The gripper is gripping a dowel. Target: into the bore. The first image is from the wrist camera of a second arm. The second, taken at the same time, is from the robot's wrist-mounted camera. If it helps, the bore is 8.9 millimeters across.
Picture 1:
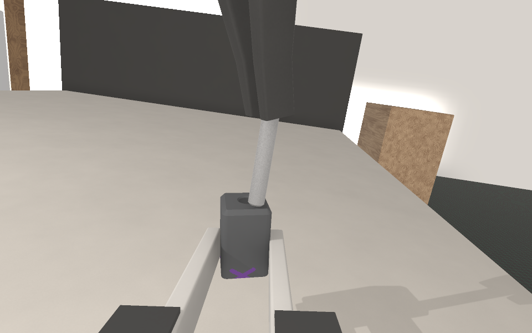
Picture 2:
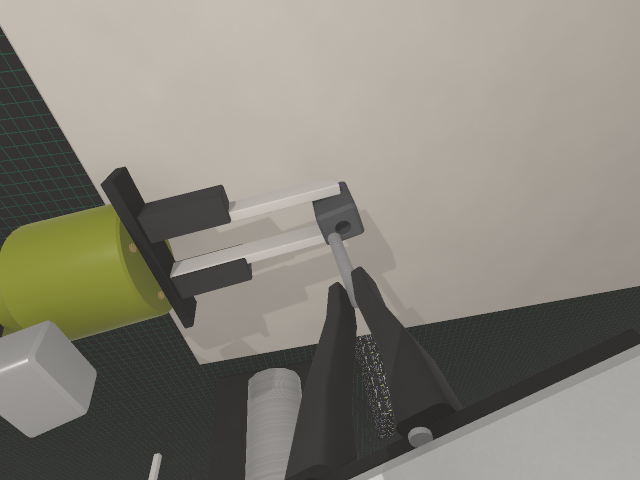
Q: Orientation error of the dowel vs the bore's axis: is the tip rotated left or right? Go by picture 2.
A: Left

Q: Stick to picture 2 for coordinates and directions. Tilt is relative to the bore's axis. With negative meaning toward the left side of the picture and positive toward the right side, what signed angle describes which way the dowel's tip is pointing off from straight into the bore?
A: -3°

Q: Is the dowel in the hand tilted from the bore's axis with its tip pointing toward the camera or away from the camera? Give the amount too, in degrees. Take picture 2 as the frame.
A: 7° toward

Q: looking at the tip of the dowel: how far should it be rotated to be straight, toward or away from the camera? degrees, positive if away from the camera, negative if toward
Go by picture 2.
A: +7°

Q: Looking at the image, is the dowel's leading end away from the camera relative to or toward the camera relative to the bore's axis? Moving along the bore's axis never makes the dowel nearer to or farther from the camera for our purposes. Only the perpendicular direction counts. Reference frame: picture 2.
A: Away

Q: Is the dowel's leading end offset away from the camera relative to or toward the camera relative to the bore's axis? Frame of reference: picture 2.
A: Away
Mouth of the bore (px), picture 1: x=248, y=199
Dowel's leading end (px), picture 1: x=255, y=204
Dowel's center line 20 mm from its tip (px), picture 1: x=263, y=160
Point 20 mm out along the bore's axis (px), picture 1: x=249, y=157
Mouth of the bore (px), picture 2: x=343, y=228
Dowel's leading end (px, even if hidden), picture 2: x=333, y=236
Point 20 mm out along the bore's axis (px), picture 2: x=350, y=248
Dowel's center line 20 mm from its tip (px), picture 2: x=342, y=259
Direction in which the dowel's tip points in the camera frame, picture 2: [-0.21, -0.62, 0.76]
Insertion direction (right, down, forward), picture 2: [-0.12, -0.55, 0.83]
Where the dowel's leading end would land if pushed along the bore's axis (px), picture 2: x=333, y=236
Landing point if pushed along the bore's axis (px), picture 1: x=255, y=205
